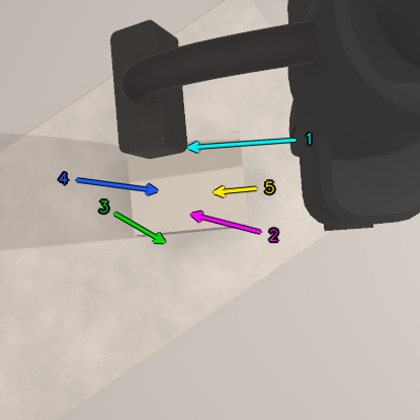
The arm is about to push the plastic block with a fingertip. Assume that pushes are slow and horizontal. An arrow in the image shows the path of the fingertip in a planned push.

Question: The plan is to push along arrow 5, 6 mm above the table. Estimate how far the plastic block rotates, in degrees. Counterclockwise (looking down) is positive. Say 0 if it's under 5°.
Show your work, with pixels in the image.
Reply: The push goes from (255, 188) to (215, 192).
In the image, it goes mostly left.
The center of mass is at (185, 189). Projected to the push's height, it's at (185, 194).
The push's line passes through the center of mass.
Pushing left, through the center of mass, slides it with almost no turn.
Answer: 0
